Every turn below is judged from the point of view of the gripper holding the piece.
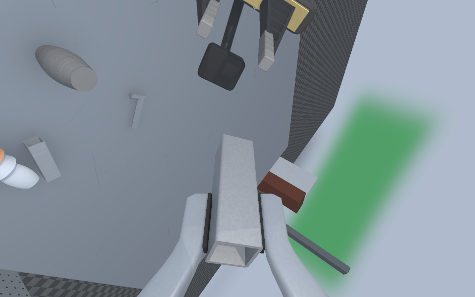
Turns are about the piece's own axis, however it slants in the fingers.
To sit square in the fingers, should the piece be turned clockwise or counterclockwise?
counterclockwise

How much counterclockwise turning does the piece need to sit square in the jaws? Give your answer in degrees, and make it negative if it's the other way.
17
